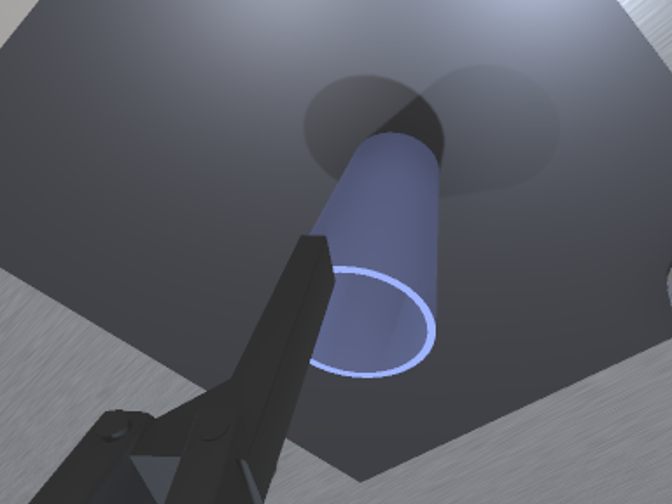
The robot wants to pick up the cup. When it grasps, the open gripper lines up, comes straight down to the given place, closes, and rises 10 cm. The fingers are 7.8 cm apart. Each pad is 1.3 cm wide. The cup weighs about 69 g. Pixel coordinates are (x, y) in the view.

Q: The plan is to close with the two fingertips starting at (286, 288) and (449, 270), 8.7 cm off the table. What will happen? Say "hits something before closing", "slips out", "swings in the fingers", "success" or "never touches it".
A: success
